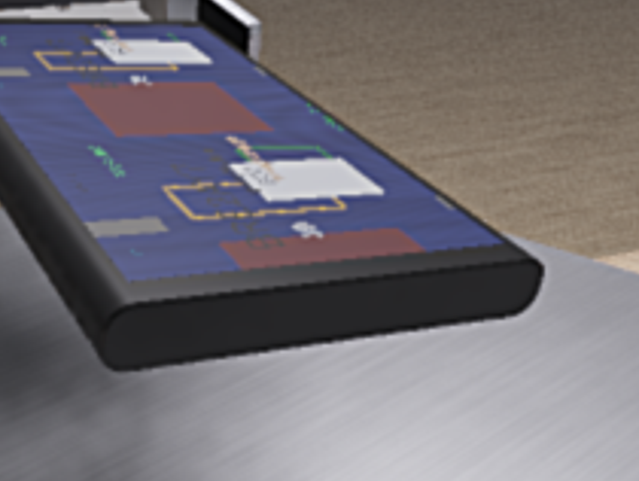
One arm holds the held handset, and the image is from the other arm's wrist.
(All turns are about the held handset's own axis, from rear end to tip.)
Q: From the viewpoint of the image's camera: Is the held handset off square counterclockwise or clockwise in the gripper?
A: Clockwise
